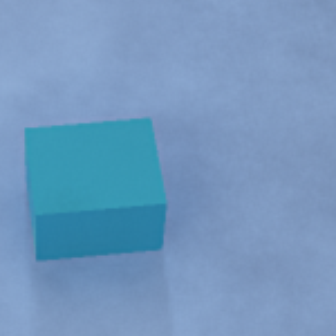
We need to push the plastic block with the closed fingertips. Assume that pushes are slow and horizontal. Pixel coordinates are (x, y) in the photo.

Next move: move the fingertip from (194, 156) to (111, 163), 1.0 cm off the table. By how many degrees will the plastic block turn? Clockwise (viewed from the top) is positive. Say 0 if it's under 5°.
-29
